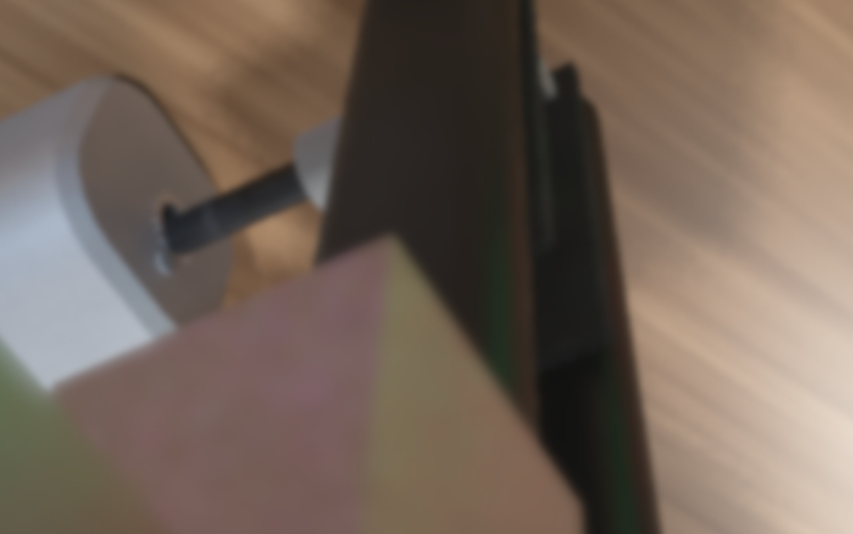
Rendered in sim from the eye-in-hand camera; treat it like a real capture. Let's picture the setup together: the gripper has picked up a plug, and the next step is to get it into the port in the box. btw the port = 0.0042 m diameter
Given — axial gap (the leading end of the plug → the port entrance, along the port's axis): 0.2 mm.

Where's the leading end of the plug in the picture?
(171,239)
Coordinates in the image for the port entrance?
(175,225)
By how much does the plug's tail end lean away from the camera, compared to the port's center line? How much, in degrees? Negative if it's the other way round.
-2
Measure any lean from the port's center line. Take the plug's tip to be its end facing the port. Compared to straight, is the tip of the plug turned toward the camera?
No
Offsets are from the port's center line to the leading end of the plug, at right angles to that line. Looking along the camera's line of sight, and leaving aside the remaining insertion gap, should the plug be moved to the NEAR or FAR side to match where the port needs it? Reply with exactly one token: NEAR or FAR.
FAR
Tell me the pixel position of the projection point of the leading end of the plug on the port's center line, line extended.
(177,224)
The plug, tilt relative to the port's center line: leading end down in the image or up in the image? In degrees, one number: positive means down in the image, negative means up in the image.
0
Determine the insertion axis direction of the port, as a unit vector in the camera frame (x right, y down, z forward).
[-0.89, 0.42, 0.16]
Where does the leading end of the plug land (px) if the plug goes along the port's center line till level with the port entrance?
(169,240)
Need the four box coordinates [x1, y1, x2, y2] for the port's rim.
[160, 202, 189, 249]
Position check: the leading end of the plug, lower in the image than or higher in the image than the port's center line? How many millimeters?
lower, 1 mm
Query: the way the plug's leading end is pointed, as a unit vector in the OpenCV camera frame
[-0.88, 0.43, 0.19]
